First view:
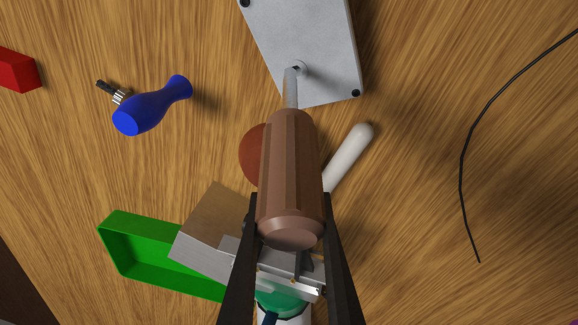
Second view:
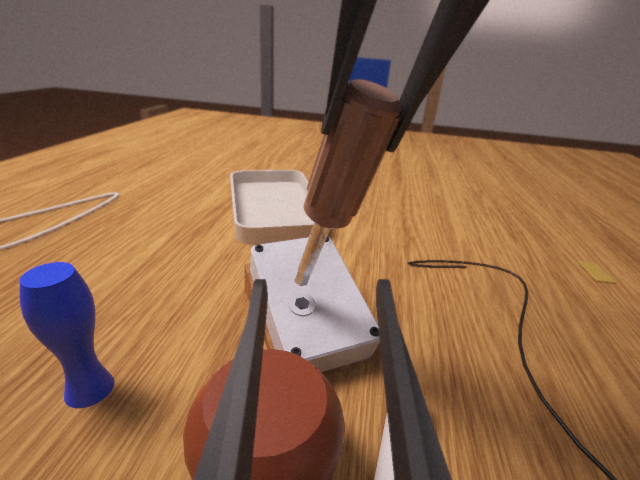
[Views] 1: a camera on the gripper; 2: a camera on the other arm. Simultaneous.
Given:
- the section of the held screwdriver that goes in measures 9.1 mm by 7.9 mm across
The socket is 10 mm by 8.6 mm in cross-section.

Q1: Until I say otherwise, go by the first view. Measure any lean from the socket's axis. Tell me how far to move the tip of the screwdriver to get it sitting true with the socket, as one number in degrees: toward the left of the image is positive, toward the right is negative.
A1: -6°
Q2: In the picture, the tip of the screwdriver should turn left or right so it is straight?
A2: right
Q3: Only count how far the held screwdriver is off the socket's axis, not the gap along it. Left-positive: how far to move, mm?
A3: -3.9 mm
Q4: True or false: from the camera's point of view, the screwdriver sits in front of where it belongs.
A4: True
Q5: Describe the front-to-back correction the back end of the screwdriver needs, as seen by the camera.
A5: Leaning away from the camera
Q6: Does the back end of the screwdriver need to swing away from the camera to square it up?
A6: Yes
